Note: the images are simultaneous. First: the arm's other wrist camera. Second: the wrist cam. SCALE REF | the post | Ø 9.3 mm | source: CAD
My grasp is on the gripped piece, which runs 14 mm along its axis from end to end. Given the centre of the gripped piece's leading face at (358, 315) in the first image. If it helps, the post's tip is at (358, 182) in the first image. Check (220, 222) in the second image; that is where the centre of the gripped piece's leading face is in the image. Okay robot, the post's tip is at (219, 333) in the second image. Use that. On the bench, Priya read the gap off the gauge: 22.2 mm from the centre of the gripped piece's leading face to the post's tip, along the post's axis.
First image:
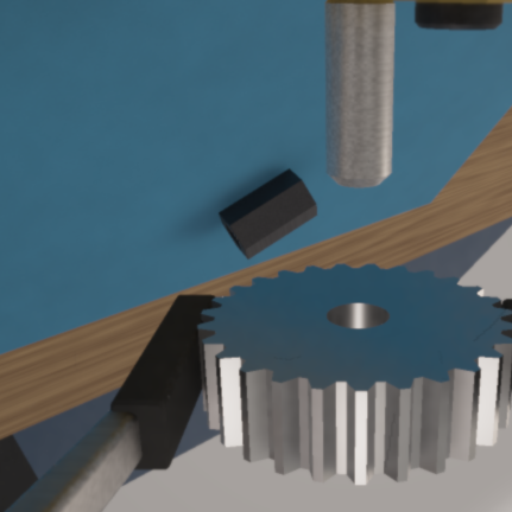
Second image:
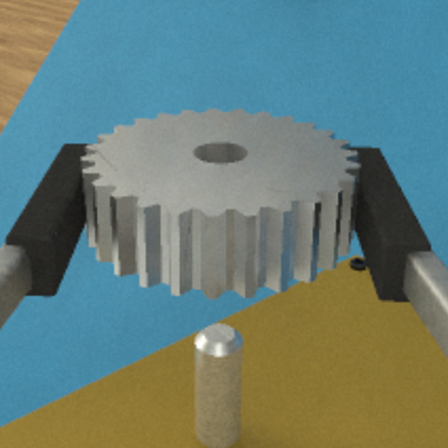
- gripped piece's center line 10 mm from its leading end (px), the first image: (357, 372)
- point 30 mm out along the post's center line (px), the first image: (357, 370)
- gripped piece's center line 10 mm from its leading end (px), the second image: (220, 173)
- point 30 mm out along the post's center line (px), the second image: (220, 193)
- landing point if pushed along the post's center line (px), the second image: (219, 321)
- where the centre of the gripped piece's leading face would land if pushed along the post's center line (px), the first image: (359, 176)
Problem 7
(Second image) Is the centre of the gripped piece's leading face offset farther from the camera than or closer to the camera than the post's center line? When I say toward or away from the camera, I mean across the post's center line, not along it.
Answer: farther
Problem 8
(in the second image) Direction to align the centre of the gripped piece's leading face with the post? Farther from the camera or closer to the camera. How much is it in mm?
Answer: 3.6 mm closer
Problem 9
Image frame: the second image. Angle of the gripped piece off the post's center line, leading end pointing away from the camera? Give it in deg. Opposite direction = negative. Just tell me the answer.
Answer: 0.0
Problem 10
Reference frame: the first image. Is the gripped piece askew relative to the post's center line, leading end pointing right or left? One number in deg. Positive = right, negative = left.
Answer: 0.0
